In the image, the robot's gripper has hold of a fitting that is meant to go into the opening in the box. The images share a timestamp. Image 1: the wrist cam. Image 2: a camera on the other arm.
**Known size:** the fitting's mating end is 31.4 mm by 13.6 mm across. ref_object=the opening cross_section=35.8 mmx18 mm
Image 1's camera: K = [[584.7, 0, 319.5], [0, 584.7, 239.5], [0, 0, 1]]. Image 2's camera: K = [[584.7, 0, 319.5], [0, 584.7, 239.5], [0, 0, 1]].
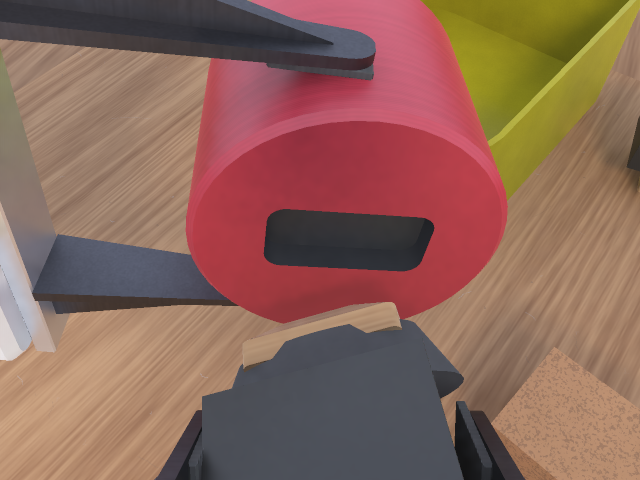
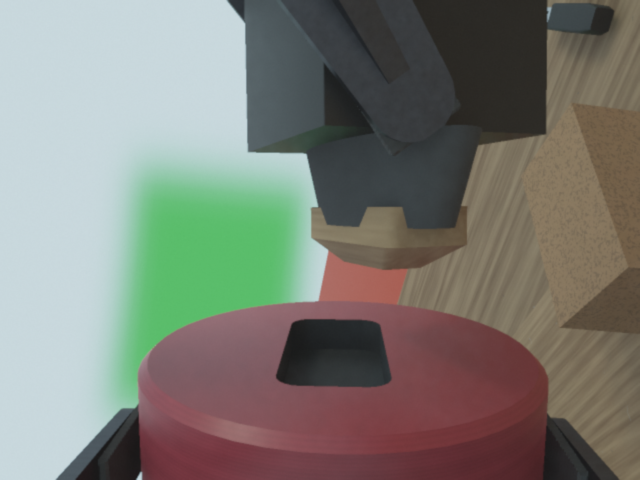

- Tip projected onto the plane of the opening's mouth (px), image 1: (318,262)

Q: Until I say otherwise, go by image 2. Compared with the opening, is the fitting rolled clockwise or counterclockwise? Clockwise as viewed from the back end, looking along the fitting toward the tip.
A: Counterclockwise
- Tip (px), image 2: (380,264)
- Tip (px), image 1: (322,322)

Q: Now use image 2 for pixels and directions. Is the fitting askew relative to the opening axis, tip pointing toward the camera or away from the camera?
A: Toward
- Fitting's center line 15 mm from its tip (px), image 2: (379,173)

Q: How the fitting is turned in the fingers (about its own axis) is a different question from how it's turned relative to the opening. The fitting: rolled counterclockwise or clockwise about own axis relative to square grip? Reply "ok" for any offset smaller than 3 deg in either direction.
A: Counterclockwise

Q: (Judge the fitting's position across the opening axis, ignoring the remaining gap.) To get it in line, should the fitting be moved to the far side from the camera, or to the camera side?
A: To the far side from the camera, 5.2 mm.

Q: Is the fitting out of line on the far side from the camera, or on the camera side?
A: On the camera side, 5.2 mm.
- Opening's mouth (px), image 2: (334,347)

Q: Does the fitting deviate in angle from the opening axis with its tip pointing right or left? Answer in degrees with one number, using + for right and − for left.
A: 1
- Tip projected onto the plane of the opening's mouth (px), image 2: (378,358)
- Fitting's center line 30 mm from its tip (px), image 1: (345,466)
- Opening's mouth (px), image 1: (347,242)
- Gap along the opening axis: 16.2 mm
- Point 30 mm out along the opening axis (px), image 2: (336,178)

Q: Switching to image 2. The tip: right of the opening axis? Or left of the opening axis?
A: Right
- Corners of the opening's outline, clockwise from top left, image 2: (293,318), (379,319), (393,387), (272,385)

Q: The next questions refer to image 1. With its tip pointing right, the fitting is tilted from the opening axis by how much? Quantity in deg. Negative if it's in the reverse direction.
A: -5
